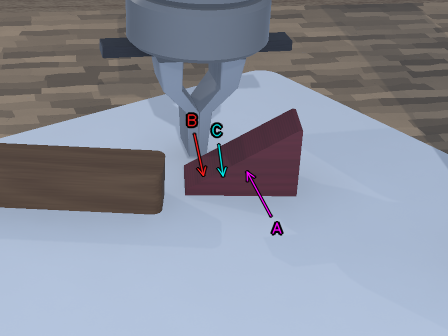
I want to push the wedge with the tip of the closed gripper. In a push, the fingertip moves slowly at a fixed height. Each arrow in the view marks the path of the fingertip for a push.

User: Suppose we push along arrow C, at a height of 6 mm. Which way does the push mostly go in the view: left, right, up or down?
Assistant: down

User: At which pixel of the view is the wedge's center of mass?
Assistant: (256, 161)

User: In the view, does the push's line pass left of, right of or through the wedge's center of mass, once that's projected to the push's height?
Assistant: Left of it

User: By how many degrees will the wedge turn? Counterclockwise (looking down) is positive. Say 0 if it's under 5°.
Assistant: 53
